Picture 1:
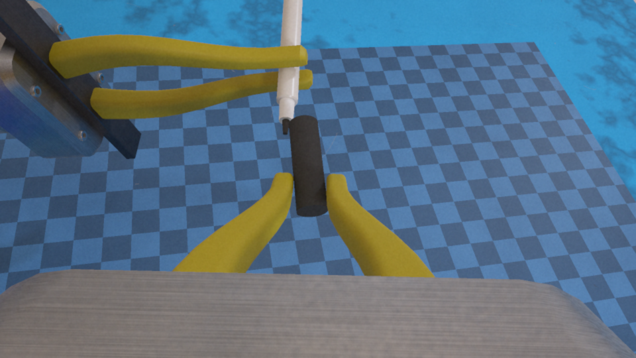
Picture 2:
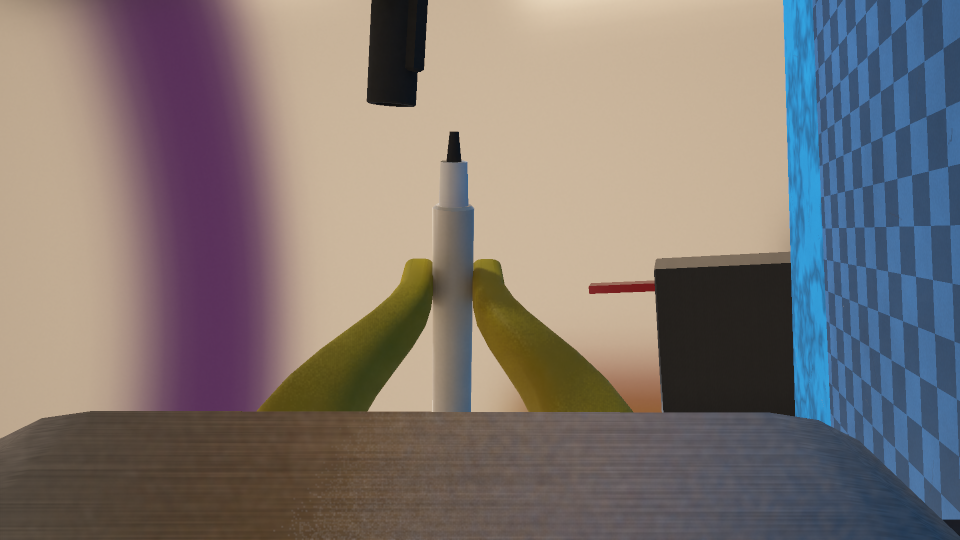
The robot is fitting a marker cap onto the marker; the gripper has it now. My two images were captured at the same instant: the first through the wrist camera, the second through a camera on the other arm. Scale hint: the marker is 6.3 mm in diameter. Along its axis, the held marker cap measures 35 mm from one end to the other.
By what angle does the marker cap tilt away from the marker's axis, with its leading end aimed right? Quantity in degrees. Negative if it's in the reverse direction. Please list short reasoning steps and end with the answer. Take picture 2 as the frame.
Leading end at (391,104)
20 mm back along its center line: (396,10)
If it were straight, that would be at (390,8)
The difference has a component of 5.6 px right
At about 4.7 px/mm, that's 5.6 / 4.7 = 1.2 mm
Its tail end leans asin(1.2 / 20) = 3° that way, so its leading end points left
Answer: -3
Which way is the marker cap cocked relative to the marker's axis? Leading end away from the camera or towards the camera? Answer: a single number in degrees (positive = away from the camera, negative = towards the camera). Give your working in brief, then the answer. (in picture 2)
Leading end at (391,104)
20 mm back along its center line: (396,10)
If it were straight, that would be at (390,8)
The difference has a component of 1.1 px away from the camera
At about 0.48 px/mm, that's 1.1 / 0.48 = 2.3 mm
Its tail end leans asin(2.3 / 20) = 7° that way, so its leading end points towards the camera
Answer: -7
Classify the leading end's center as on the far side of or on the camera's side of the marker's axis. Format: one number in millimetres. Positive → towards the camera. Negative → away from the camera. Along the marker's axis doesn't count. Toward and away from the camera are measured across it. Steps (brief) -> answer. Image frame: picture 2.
Picture 2: leading end at (391,104), marker at (454,131)
Picture 1: leading end at (303,122), marker at (285,133)
Let g be the gap along the axis, d the offset away from picture 2's camera, and s the offset to the right in picture 2
s ≈ -13.4 mm
In picture 2 it looks 5.6 mm out along the axis: 1.0 g + 0.06 d = 5.6
In picture 1 it looks 6.3 mm across the axis (right is positive): 0.96 d + 0.29 s = 6.3
Solving: g = 5.0 mm, d = 10.6 mm
Answer: -10.6
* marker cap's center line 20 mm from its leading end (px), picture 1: (308,171)
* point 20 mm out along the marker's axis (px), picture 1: (282,178)
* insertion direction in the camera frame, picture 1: [0.02, -0.89, 0.46]
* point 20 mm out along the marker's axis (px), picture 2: (455,31)
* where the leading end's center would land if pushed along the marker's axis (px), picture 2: (391,127)
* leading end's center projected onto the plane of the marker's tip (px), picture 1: (303,111)
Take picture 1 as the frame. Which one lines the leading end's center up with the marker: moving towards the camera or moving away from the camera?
away
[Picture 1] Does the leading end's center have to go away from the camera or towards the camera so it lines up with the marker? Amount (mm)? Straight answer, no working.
15.8 mm away
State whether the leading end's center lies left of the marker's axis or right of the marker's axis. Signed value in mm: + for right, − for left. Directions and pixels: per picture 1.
6.7
